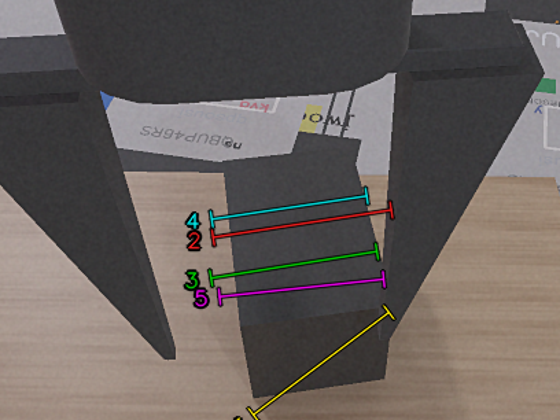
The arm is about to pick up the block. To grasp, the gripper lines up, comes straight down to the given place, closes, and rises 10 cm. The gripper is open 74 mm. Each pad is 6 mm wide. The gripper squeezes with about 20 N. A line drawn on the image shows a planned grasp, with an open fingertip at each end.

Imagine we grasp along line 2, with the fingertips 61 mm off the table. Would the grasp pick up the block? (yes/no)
no
